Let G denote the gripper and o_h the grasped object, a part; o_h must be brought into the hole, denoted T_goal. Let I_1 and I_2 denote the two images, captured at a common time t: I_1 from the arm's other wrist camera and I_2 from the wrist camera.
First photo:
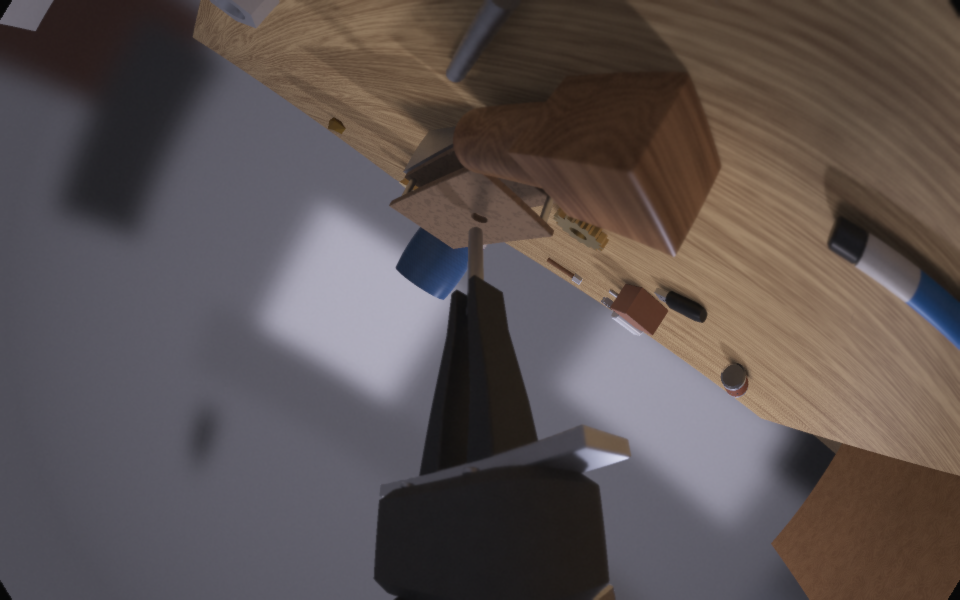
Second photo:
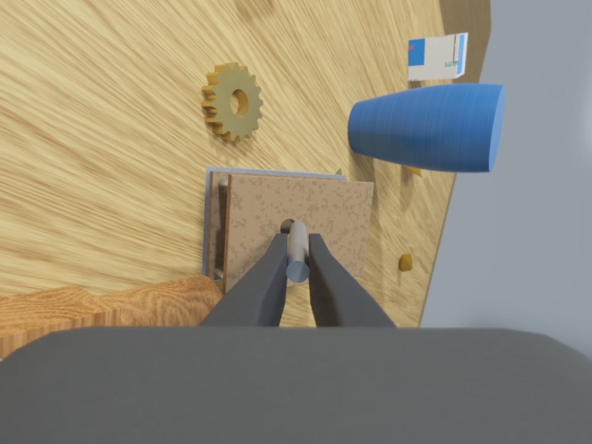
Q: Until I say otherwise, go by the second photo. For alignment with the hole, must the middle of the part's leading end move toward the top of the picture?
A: No
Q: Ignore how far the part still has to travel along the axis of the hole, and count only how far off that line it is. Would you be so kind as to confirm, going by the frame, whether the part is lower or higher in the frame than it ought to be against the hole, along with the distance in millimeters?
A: Higher, 1.5 mm
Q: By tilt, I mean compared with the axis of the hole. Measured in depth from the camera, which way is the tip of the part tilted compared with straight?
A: Away from the camera
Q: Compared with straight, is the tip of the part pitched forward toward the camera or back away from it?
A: The tip is pitched back away from the camera.
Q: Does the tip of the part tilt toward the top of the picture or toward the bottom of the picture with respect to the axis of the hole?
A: Up
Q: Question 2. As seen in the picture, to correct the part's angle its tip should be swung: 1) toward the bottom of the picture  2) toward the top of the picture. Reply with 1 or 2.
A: 1
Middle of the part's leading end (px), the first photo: (475, 232)
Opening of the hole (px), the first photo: (479, 218)
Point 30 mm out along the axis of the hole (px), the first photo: (460, 263)
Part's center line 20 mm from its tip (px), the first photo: (475, 255)
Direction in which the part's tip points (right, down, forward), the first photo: [-0.01, -0.75, 0.66]
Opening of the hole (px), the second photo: (288, 228)
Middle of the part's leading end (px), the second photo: (298, 228)
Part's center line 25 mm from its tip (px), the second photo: (298, 242)
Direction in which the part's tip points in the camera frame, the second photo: [0.01, -0.23, 0.97]
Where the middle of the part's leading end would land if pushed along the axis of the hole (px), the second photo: (288, 225)
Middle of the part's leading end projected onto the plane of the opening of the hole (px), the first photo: (481, 219)
